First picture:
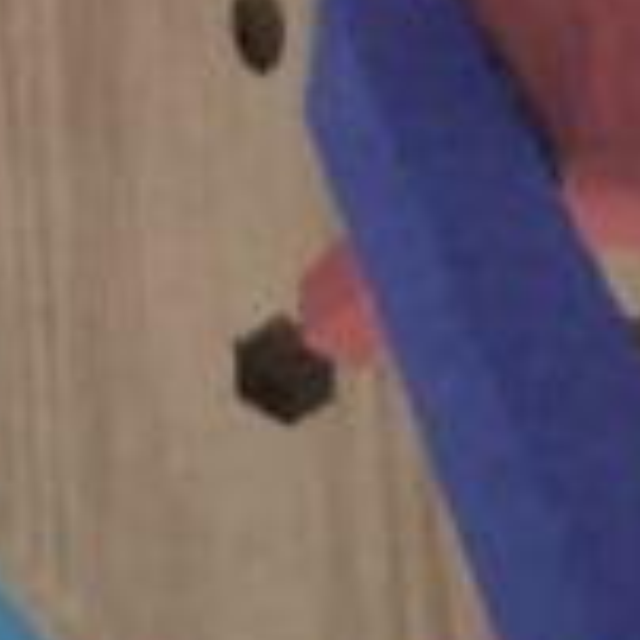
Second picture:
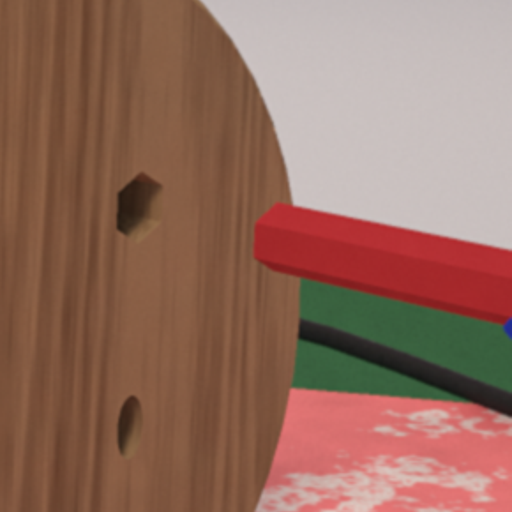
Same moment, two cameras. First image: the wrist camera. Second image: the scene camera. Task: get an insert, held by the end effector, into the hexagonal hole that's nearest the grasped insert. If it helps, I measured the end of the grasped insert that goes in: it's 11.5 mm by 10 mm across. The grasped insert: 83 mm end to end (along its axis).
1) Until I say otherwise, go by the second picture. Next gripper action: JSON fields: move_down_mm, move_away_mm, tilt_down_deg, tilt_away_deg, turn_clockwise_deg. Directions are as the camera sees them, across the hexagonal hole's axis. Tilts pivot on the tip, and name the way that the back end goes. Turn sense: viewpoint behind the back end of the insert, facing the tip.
{"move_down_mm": 0.1, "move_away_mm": -0.1, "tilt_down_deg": 0, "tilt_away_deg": 0, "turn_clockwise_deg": 0}
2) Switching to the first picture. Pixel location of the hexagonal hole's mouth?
[284, 369]
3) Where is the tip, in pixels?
[349, 313]
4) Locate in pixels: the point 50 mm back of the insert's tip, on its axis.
[519, 168]
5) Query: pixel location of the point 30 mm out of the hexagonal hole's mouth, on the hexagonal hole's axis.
[351, 312]
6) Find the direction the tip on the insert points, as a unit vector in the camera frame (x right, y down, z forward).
[-0.05, 0.34, 0.94]
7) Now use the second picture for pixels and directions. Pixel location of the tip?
[272, 236]
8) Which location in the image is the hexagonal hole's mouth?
[139, 207]
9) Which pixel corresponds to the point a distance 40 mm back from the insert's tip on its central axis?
[475, 280]
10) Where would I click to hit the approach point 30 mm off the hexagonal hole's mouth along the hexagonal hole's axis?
[272, 236]
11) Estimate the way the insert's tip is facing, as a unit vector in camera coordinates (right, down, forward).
[-0.60, -0.19, 0.78]
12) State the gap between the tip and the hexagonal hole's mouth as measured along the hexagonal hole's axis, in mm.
30.0 mm
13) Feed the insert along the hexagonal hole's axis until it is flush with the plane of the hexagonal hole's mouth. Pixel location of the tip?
[140, 207]
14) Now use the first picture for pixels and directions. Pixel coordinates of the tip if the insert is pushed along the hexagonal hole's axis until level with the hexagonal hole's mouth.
[283, 370]
